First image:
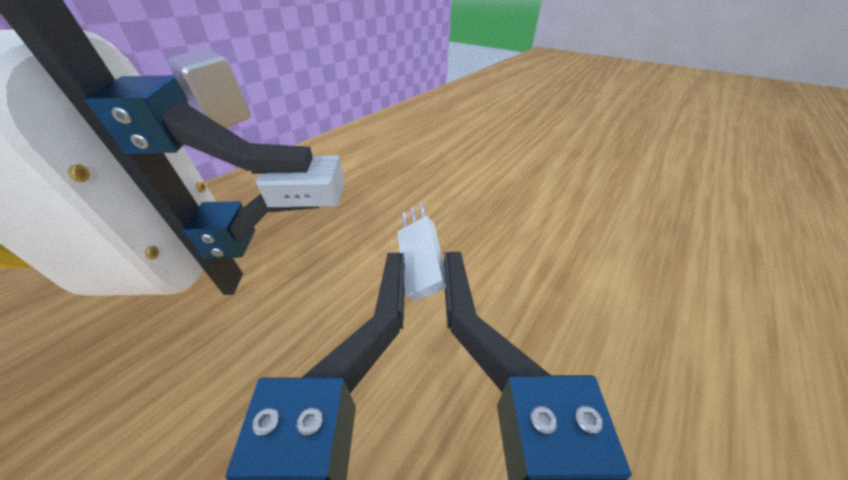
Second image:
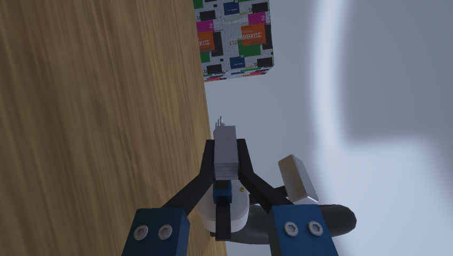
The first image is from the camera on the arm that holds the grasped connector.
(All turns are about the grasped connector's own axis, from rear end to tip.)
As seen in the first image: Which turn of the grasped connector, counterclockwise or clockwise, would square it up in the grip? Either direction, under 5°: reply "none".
Clockwise

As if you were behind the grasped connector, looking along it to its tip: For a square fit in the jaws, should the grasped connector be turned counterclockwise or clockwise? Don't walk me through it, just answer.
Clockwise

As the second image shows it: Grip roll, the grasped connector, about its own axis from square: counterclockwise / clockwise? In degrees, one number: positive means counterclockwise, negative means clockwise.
-29

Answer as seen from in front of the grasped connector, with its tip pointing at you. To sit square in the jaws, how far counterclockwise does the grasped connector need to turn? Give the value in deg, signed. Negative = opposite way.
29
